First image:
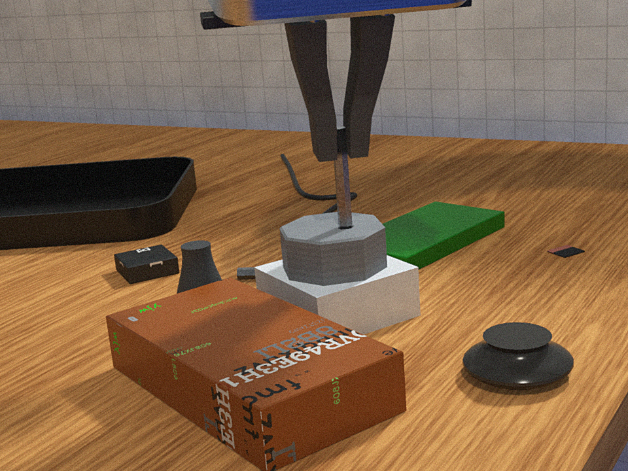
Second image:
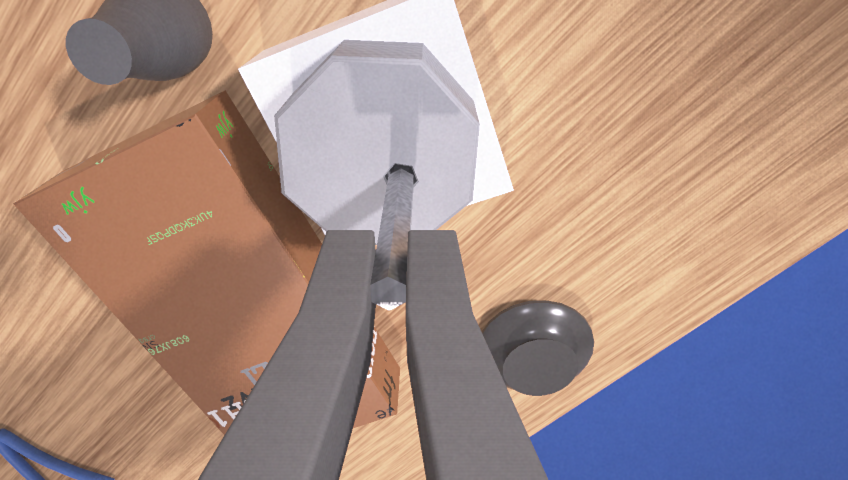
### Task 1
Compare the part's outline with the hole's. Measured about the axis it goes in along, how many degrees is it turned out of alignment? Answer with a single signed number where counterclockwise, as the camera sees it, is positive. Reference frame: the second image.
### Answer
-20 degrees
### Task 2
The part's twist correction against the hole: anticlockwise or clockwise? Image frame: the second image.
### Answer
The twist correction is anticlockwise.
